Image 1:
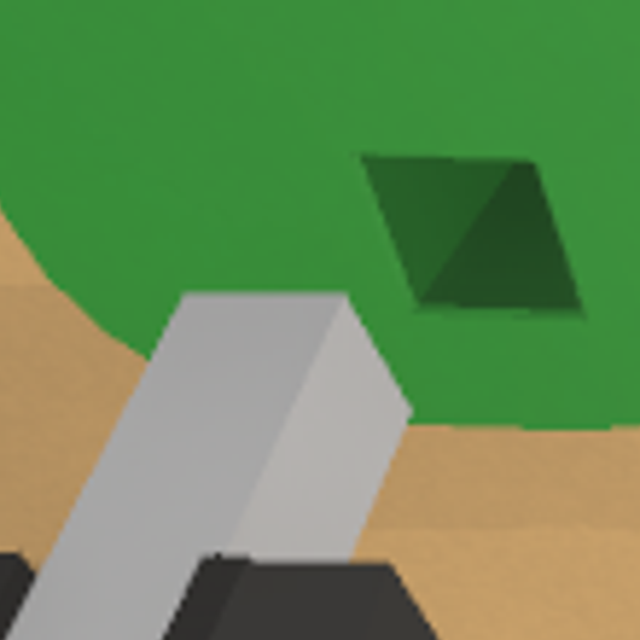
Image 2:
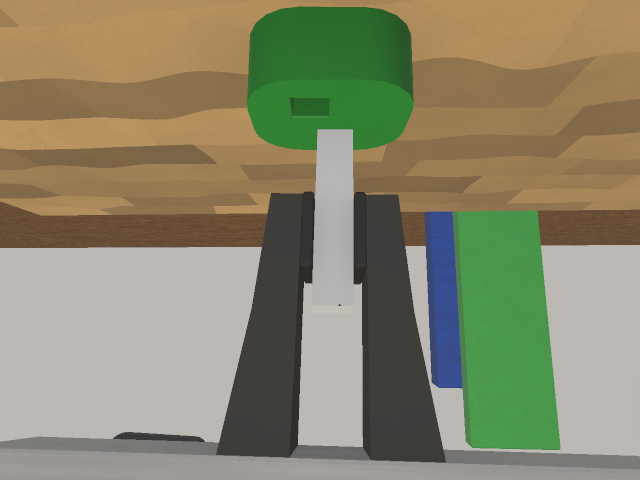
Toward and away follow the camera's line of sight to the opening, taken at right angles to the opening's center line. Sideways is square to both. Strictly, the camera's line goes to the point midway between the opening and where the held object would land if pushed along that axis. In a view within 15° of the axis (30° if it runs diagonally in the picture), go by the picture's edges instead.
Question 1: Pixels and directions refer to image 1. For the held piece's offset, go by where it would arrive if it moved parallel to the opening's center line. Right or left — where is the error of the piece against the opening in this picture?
Left
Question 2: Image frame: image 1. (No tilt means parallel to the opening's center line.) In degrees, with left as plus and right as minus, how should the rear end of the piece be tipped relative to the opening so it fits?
+7°
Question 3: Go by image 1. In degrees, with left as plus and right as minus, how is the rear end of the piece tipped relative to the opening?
-7°
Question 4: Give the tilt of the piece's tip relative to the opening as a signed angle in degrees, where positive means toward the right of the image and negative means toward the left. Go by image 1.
-7°
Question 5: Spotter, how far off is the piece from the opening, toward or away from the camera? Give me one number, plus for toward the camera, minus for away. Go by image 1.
-5 mm
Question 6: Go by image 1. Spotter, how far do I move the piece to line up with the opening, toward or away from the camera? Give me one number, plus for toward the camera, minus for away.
+5 mm
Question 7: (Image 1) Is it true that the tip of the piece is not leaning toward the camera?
No
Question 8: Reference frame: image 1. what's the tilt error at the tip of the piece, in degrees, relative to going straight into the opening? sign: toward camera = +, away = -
+6°
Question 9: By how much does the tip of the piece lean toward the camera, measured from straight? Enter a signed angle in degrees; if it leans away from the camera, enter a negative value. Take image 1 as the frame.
6°
